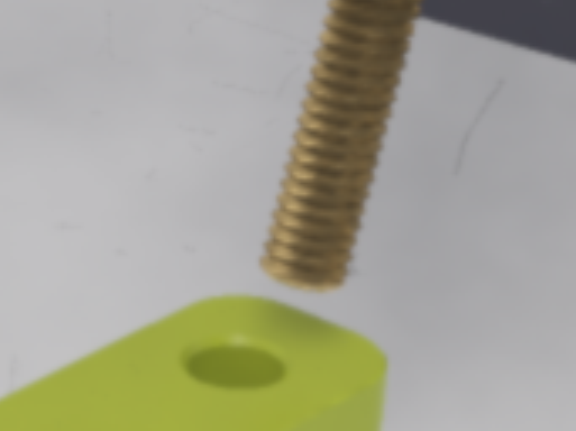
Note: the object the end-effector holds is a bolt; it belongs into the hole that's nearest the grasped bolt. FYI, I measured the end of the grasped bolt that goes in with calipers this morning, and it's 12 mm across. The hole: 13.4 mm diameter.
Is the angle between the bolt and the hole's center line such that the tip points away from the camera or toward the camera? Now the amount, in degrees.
Toward, 5°
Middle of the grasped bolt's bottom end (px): (301, 275)
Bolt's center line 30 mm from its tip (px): (358, 64)
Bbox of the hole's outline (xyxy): [186, 338, 286, 385]
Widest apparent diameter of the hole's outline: 99 px
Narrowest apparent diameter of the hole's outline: 47 px
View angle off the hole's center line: 61°
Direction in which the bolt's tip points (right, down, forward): [-0.15, 0.88, 0.45]
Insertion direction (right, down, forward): [0.04, 0.86, 0.51]
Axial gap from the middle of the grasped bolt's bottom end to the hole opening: 12.8 mm
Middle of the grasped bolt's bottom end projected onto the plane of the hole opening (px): (295, 358)
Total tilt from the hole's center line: 11°
